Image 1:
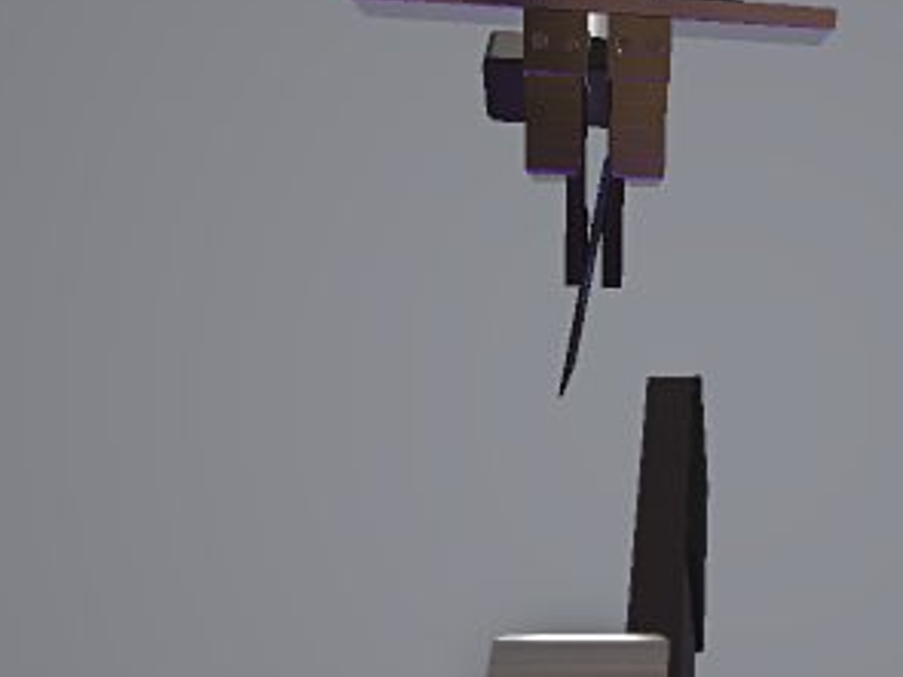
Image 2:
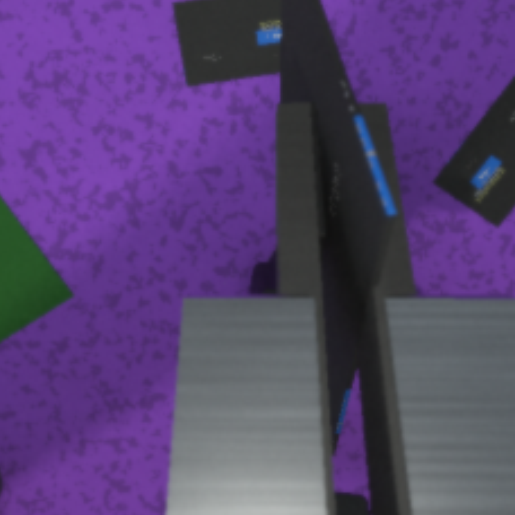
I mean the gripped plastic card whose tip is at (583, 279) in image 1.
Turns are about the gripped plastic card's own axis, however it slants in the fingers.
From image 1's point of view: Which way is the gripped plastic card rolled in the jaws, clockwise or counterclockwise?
clockwise
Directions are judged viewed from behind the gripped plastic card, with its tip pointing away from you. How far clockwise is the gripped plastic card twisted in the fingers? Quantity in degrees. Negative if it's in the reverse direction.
-10
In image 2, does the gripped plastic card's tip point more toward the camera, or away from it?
away
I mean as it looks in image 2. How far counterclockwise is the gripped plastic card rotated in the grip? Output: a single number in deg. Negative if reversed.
+10
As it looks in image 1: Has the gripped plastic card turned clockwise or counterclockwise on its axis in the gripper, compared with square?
clockwise
